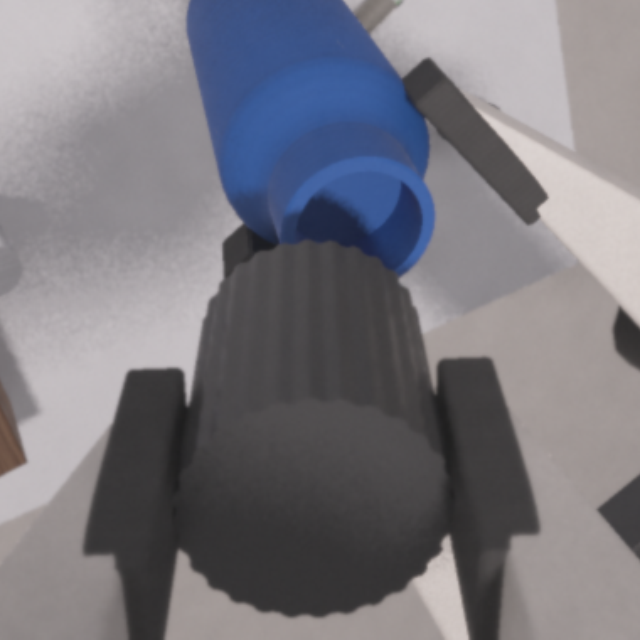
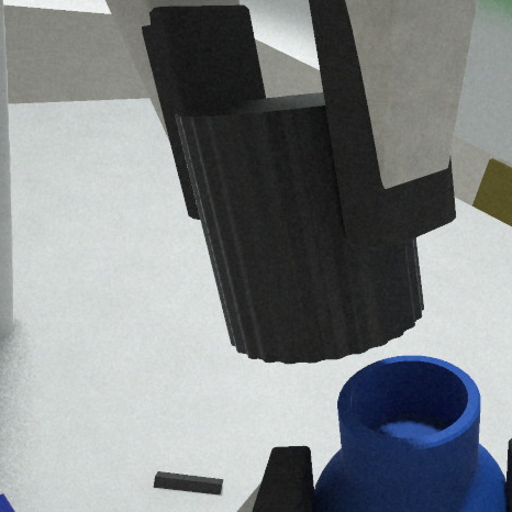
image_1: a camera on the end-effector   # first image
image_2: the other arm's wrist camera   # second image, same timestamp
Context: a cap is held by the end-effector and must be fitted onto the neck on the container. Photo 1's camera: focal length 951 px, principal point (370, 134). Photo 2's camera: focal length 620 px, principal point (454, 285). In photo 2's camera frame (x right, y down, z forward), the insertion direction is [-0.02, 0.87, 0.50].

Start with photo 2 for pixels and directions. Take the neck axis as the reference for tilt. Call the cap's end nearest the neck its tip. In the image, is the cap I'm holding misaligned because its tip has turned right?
Yes
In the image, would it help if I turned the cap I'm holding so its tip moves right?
No
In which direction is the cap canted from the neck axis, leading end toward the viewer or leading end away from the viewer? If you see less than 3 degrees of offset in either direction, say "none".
toward
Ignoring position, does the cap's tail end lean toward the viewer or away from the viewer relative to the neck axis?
away
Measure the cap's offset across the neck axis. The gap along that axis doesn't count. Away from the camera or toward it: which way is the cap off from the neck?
away
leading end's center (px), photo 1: (311, 336)
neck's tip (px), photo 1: (360, 229)
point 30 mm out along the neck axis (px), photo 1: (426, 372)
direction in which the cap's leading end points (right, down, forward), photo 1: [-0.07, -0.38, 0.92]
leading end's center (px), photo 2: (329, 317)
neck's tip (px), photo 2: (409, 396)
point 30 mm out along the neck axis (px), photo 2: (406, 209)
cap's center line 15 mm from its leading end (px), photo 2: (310, 212)
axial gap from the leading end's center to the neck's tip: 13.2 mm
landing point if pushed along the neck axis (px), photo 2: (336, 391)
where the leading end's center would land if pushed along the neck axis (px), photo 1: (292, 276)
